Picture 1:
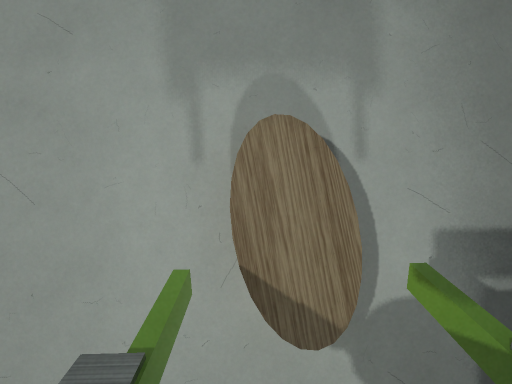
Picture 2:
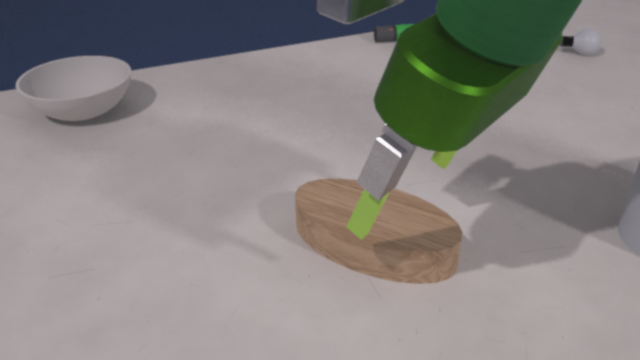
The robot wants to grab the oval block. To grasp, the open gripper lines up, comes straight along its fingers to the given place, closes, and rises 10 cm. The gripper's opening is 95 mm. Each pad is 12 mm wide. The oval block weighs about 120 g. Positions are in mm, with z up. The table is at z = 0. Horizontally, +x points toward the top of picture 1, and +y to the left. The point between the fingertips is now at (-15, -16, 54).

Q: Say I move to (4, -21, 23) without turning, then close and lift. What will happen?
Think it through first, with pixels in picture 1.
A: Open fingertips: (213, 233) and (382, 229)
Their height above the table: 23 mm
Way in: clear.
The fingers overlap it by 8 mm from their tips.
Width at the pads: 69 mm
Once gripped, the pads press on it head-on.
Weight: about 120 g
Center of mass: (291, 226)
The pads can hold that.
Answer: It's held firmly, and lifts cleanly.
